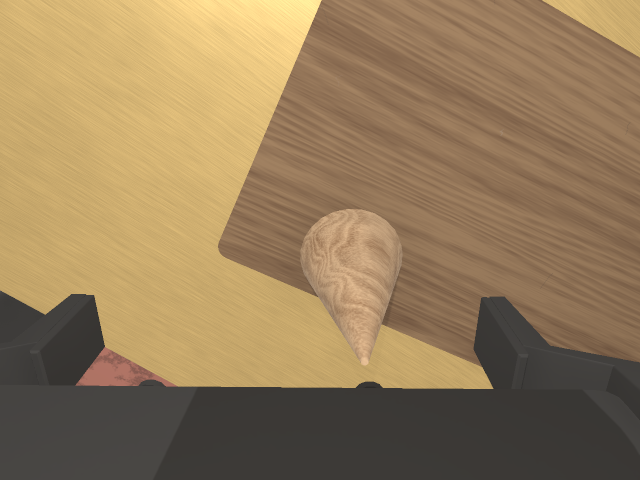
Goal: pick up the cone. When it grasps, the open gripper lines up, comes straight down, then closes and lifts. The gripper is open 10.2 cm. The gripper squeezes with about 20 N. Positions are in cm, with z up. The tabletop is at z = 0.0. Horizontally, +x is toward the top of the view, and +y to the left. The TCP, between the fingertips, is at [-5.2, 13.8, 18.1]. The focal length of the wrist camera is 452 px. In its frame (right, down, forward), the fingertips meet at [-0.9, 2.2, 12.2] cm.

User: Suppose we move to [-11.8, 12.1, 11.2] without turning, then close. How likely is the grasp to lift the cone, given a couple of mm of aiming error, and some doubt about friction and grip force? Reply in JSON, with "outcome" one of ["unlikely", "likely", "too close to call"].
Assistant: {"outcome": "likely"}

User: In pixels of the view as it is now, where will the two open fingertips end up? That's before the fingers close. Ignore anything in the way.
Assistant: [230, 364] and [449, 366]

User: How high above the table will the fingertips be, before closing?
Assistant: 11.2 cm
